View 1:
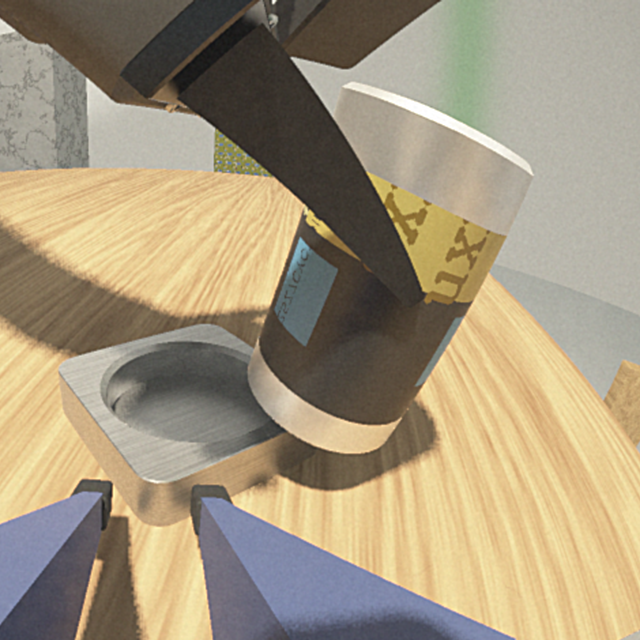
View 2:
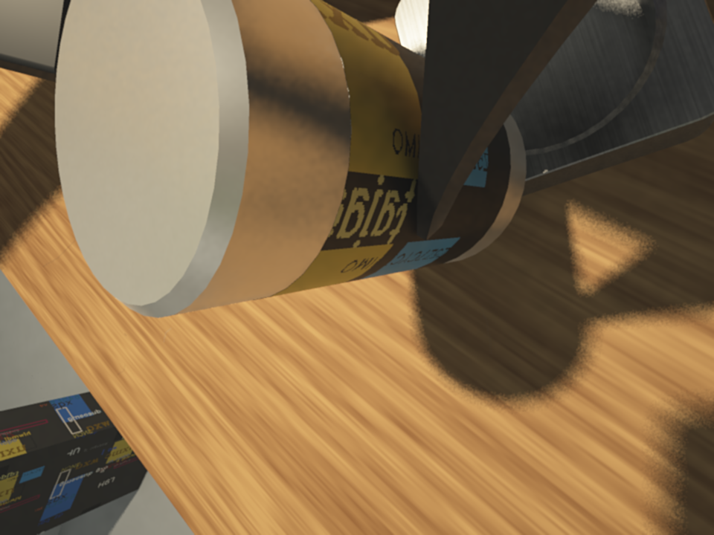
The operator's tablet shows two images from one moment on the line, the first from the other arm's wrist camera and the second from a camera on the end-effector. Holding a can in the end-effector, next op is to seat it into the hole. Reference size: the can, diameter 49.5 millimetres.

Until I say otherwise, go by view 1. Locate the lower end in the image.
(320, 396)
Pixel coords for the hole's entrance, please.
(191, 383)
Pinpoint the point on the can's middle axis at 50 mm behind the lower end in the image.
(389, 254)
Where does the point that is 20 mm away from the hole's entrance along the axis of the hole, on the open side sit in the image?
(194, 328)
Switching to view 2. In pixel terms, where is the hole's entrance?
(532, 45)
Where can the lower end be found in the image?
(440, 176)
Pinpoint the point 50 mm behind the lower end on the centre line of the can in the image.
(319, 160)
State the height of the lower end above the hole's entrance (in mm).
4.9 mm
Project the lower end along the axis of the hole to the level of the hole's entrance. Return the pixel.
(445, 180)
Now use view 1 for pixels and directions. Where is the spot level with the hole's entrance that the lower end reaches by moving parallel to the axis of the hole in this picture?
(317, 409)
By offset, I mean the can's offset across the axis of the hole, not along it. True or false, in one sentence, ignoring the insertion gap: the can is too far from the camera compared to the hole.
False, it is not too far from the camera.
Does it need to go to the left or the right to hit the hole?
left
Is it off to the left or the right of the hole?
right
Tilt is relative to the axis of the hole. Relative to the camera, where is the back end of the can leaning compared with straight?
Toward the camera
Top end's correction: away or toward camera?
away
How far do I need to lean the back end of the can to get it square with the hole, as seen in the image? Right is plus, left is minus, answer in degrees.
-11°
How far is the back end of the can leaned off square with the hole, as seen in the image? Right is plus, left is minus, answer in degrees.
11°
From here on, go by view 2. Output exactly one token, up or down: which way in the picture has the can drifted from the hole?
down
